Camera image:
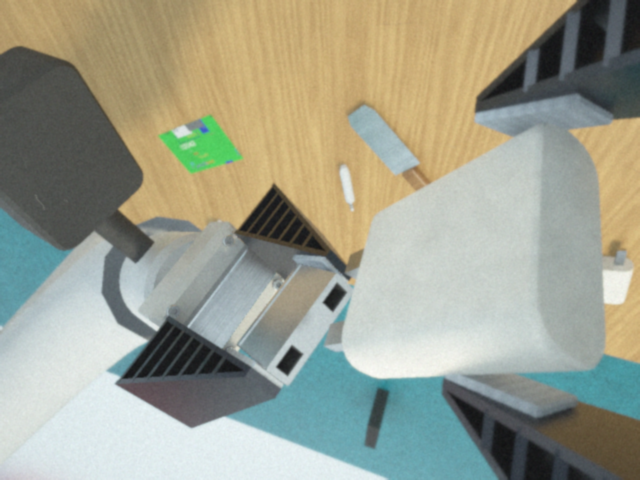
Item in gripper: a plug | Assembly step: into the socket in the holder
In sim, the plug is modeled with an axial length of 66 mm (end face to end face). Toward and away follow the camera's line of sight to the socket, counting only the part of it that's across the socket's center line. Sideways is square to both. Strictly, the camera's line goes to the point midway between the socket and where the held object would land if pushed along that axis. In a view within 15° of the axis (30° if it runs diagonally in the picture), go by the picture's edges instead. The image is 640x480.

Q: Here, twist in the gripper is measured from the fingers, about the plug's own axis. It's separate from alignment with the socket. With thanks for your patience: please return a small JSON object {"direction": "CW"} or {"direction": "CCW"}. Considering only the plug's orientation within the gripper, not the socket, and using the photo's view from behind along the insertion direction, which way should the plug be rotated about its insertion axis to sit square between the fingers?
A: {"direction": "CCW"}

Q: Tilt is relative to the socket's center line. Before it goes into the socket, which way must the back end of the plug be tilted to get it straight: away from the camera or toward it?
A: The back end must be tilted 10° away from the camera.

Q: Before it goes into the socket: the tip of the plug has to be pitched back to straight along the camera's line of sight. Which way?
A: Toward the lens

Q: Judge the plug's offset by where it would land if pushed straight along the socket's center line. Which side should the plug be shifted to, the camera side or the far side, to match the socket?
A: The camera side, 2 mm.

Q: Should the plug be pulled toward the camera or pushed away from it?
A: pulled

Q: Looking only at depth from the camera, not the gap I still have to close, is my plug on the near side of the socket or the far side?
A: It's on the far side.

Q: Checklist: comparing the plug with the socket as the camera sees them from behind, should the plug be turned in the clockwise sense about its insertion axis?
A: Yes

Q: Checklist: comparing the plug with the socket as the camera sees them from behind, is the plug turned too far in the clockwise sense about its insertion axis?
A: No

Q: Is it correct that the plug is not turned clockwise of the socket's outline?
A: Yes

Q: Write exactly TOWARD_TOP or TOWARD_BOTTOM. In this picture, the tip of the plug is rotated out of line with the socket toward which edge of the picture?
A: TOWARD_BOTTOM

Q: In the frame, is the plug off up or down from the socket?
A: up

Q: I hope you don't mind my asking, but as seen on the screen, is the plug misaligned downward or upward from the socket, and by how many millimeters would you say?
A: Upward, 10 mm

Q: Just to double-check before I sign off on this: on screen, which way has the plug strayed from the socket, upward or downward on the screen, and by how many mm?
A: Upward, 10 mm
